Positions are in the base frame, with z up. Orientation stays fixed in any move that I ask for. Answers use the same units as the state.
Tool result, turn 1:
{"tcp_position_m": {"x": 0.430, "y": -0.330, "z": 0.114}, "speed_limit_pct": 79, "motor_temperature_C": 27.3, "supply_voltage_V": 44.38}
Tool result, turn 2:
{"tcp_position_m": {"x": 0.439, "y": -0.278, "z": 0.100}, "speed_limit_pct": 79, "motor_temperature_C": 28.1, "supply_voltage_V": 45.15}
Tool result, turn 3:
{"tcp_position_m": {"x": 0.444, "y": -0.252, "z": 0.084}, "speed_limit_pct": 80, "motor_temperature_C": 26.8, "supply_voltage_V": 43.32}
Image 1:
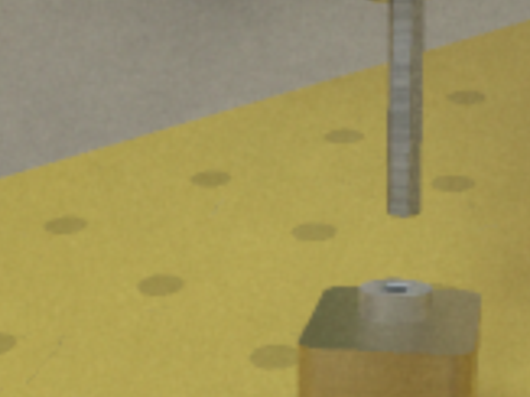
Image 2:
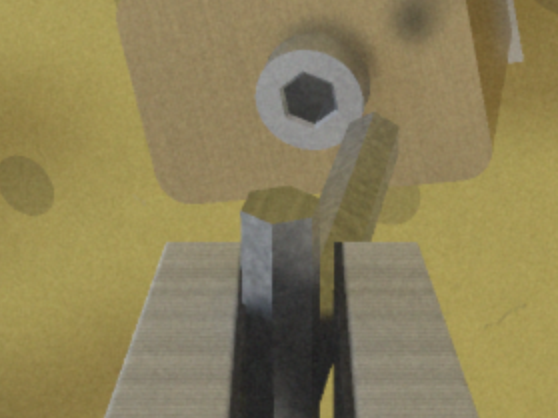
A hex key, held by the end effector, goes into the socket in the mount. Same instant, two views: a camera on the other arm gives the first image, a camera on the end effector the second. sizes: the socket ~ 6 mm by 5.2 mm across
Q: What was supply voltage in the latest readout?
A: 43.32 V

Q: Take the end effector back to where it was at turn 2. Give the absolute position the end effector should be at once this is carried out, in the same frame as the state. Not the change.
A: {"x": 0.439, "y": -0.278, "z": 0.100}
